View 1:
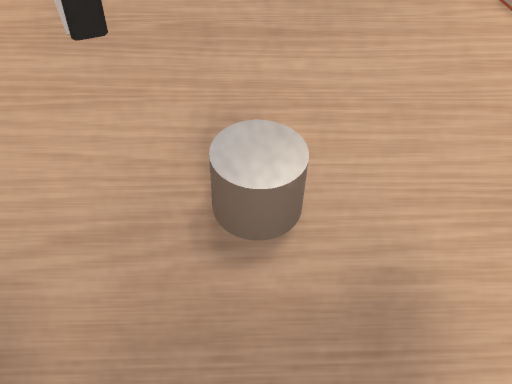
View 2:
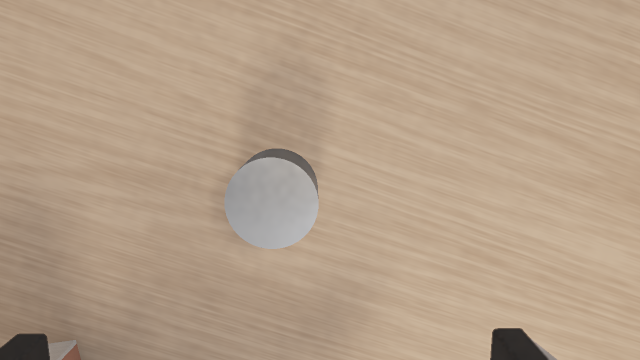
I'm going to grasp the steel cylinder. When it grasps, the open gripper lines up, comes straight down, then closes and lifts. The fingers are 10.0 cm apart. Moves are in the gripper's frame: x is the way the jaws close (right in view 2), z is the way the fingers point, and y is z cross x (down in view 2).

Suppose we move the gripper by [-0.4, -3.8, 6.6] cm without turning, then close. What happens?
The fingers miss it, and close on air.

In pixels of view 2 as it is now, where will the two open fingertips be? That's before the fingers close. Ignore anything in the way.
[133, 155] and [413, 153]

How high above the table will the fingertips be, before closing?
3.2 cm

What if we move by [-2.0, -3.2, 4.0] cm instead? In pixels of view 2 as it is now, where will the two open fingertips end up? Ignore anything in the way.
[48, 188] and [380, 186]
